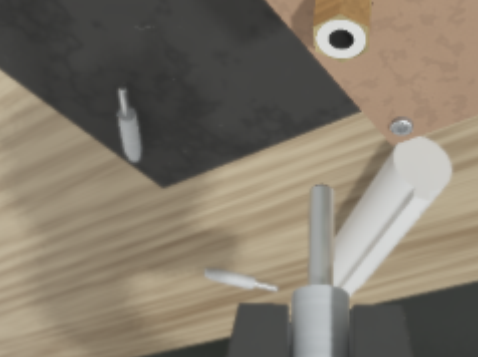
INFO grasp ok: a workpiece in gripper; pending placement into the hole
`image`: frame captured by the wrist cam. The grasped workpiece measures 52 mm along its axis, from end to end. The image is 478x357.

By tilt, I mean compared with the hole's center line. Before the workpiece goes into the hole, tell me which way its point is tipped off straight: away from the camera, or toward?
Toward
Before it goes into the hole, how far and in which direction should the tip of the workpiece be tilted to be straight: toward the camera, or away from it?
6° away from the camera
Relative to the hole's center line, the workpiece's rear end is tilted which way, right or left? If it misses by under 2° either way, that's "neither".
right
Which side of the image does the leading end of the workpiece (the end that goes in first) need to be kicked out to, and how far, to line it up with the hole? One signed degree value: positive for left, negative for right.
-4°
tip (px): (321, 188)
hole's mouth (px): (341, 39)
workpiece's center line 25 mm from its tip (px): (320, 339)
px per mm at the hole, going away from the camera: 4.5
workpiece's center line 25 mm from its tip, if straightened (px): (308, 333)
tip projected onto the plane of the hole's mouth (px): (334, 40)
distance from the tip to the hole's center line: 0.001 m
